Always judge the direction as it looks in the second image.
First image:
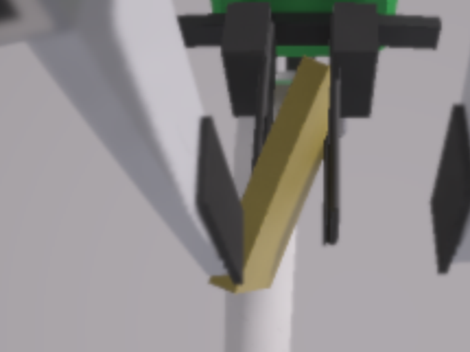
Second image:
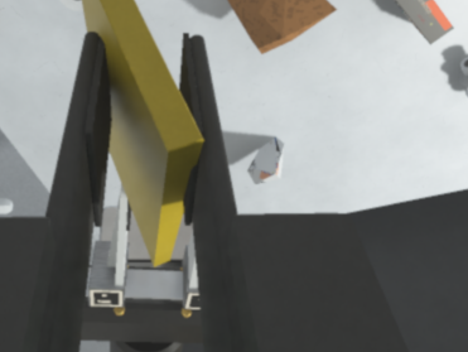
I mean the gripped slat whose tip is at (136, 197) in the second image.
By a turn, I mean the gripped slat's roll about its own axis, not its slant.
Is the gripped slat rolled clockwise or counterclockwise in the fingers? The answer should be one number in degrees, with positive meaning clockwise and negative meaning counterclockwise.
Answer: -21
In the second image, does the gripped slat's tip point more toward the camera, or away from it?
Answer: away
